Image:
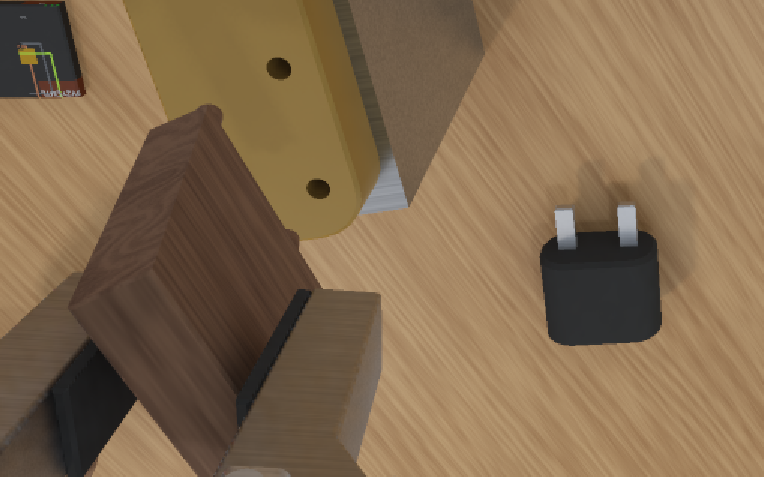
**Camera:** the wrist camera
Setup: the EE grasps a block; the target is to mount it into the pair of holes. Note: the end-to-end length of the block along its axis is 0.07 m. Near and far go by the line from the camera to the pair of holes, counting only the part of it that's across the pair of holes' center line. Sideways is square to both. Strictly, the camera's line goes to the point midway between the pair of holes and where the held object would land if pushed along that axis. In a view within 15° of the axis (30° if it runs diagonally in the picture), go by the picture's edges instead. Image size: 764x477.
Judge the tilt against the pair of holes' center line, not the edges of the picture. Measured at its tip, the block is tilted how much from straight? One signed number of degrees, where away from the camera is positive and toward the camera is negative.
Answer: +13.7°

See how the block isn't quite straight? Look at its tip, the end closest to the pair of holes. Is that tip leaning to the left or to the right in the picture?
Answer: Left

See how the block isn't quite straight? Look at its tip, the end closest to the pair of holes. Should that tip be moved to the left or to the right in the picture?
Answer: Right

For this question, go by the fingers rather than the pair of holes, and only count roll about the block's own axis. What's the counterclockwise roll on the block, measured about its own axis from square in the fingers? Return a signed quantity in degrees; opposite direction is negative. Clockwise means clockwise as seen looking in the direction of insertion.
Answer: 26.2

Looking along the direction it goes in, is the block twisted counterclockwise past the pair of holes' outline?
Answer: Yes.

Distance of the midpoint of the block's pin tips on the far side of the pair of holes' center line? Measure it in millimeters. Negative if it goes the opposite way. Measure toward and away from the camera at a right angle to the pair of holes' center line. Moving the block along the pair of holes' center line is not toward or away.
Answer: -2

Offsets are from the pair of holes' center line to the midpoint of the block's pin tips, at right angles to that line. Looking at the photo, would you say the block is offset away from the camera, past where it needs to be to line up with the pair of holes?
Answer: No

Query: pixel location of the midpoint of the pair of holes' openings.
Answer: (299, 130)

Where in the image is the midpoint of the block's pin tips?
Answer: (248, 179)

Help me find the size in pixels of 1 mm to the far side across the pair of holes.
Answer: 4.1

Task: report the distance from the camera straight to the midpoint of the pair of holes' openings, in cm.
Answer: 22.7 cm

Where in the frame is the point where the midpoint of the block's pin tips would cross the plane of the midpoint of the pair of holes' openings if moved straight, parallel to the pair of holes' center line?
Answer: (299, 119)

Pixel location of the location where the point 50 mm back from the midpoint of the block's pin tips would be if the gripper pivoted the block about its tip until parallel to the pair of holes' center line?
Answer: (104, 349)
